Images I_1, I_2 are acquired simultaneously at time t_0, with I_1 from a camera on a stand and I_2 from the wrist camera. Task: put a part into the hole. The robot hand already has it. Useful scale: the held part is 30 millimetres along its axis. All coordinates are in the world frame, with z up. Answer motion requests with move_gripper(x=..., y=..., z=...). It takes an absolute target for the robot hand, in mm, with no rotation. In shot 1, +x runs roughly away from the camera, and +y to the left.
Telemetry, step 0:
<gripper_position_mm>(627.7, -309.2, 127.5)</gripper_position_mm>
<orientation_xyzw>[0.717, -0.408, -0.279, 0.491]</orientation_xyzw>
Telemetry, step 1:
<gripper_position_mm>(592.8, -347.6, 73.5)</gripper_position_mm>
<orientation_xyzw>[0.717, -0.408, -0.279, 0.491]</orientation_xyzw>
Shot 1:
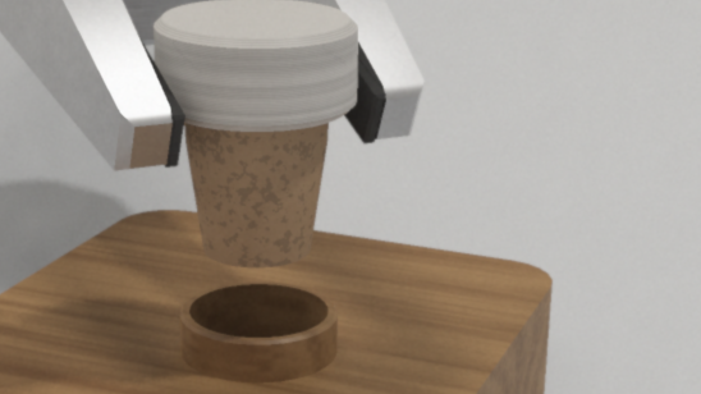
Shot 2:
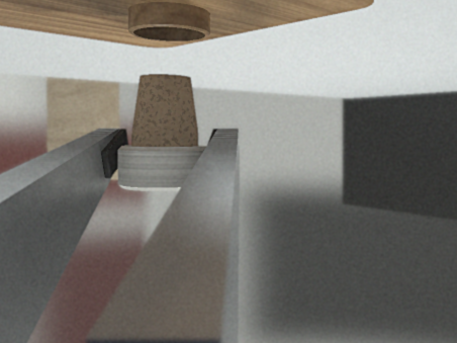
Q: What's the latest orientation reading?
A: [0.717, -0.408, -0.279, 0.491]
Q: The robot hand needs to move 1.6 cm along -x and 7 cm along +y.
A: move_gripper(x=576.8, y=-277.6, z=73.5)
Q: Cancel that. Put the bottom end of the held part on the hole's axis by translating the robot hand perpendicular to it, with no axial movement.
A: move_gripper(x=597.8, y=-347.2, z=73.5)
